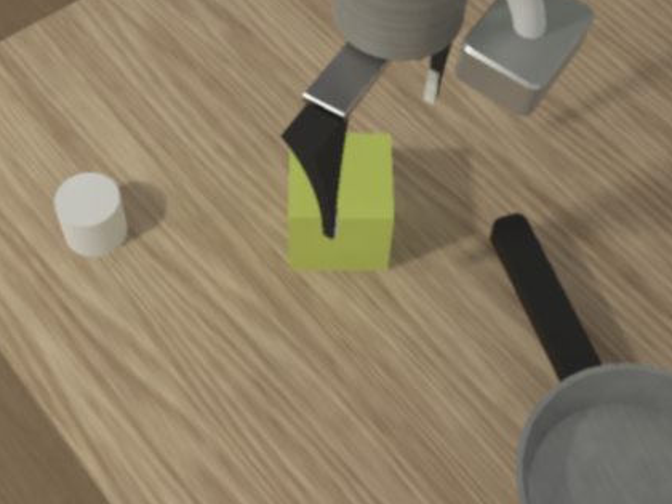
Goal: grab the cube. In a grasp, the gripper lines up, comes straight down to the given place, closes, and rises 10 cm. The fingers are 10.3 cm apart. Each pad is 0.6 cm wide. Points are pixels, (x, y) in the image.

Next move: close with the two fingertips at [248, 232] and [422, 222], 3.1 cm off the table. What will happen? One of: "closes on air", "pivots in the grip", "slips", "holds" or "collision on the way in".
holds
